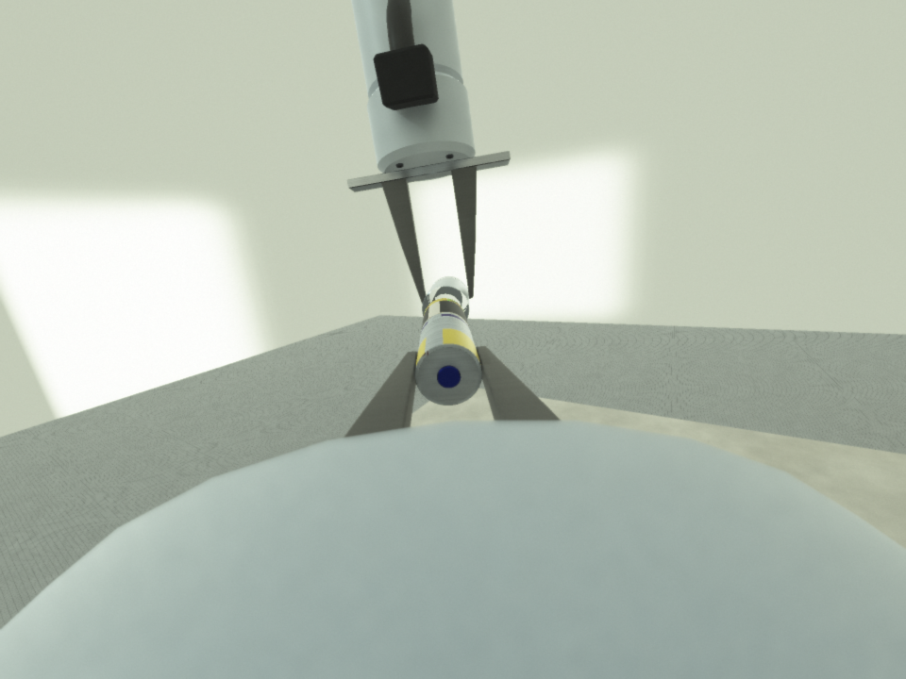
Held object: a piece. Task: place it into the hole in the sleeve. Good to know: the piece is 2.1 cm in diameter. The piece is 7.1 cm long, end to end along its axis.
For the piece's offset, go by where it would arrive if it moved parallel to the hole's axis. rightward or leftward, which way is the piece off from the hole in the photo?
rightward
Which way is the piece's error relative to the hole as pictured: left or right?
Right
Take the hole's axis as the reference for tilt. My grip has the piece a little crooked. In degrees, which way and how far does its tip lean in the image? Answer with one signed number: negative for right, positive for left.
5°
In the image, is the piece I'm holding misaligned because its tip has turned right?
No
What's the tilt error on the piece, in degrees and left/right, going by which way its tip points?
5° left
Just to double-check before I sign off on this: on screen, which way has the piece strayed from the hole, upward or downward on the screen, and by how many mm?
Upward, 10.7 mm
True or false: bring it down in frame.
True
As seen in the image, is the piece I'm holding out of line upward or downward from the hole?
upward
